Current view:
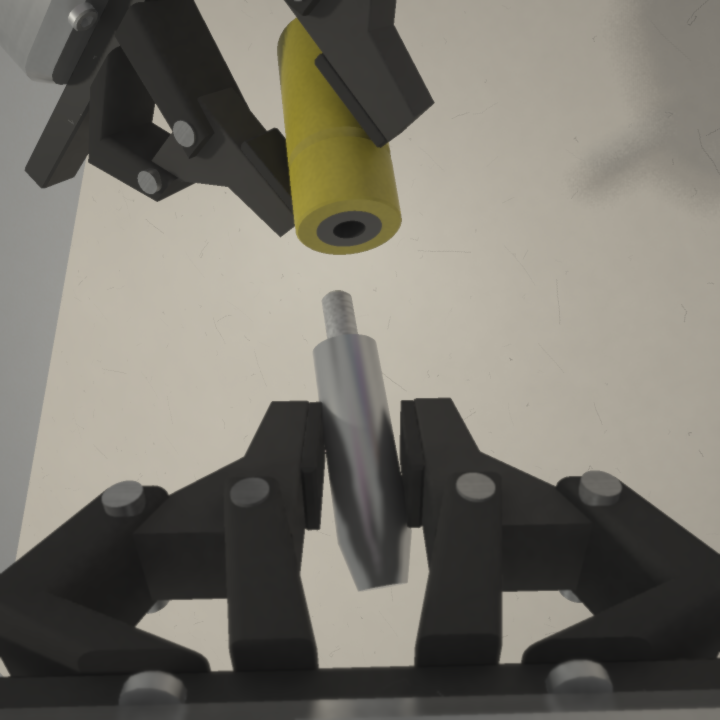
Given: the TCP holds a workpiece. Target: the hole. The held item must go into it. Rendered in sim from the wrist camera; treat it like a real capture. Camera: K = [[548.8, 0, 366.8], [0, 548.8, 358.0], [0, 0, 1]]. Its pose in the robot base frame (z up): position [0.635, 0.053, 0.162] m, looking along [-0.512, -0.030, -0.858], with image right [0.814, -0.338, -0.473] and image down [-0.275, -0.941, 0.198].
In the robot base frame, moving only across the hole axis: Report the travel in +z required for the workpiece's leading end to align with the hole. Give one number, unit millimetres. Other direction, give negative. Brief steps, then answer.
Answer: Move right ≈ 3.9 mm, along [0.83, -0.21, -0.51]
Move away from the camera ≈ -6.2 mm, along [-0.56, -0.32, -0.77]
z: 3.9 × -0.51 + -6.2 × -0.77 = 2.8 mm
Answer: +2.8

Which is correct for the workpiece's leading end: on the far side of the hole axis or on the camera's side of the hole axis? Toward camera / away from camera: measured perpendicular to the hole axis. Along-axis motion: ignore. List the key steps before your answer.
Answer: Leading end at x=336, y=295, hole at x=349, y=229
Gap along the axis ≈ 9.5 mm
Pushed straight in, it lands at x=330, y=249
Its miss has a component of 17.5 px away from the camera
Scale that way ≈ 2.82 px/mm
Offset = 17.5 / 2.82 = 6.2 mm
Answer: Far side

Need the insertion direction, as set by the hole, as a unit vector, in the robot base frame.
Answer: [0.00, 0.92, -0.38]

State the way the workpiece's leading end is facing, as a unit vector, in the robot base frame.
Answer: [-0.10, 0.88, -0.46]

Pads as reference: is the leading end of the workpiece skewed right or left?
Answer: Left

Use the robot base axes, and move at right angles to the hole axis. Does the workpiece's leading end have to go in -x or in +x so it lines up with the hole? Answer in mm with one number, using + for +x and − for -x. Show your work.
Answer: Move right ≈ 3.9 mm, along [0.83, -0.21, -0.51]
Move away from the camera ≈ -6.2 mm, along [-0.56, -0.32, -0.77]
x: 3.9 × 0.83 + -6.2 × -0.56 = 6.7 mm
Answer: +6.7

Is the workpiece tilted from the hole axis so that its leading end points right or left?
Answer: Left

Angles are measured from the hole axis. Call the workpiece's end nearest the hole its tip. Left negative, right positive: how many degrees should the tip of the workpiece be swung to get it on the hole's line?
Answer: 2°

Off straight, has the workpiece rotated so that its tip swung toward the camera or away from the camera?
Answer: Away from the camera

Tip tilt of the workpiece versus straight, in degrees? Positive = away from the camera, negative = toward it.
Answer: +7°
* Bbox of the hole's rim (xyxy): [332, 220, 365, 238]
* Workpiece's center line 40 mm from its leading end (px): x=372, y=519
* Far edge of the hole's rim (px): x=350, y=237
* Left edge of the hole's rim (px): x=332, y=231
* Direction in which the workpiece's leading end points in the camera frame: [-0.16, -0.90, 0.42]
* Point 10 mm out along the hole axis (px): x=356, y=280
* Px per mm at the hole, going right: 5.7
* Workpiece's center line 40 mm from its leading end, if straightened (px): x=364, y=523
